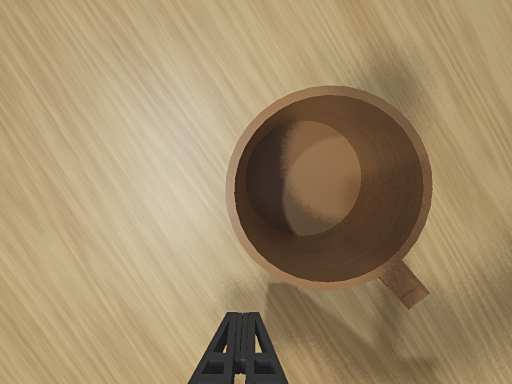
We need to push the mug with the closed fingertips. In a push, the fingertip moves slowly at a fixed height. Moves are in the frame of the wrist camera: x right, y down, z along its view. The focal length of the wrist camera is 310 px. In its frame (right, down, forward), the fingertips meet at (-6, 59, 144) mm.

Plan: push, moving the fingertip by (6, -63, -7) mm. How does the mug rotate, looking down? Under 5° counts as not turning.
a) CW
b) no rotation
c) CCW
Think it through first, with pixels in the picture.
The push goes from (243, 319) to (255, 183).
In the picture, it goes mostly up.
The center of mass is at (317, 191). Projected to the push's height, it's at (328, 197).
The push's line passes left of the center of mass.
Pushing up, left of the center of mass, turns it clockwise.
Answer: a

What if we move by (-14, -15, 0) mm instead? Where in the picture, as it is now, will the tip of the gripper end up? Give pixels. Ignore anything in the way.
(212, 287)

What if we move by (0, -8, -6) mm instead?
(242, 307)

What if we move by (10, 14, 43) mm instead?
(262, 312)

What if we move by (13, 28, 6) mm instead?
(270, 371)

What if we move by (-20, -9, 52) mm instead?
(214, 271)

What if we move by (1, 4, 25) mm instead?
(247, 308)

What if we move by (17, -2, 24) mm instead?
(276, 296)
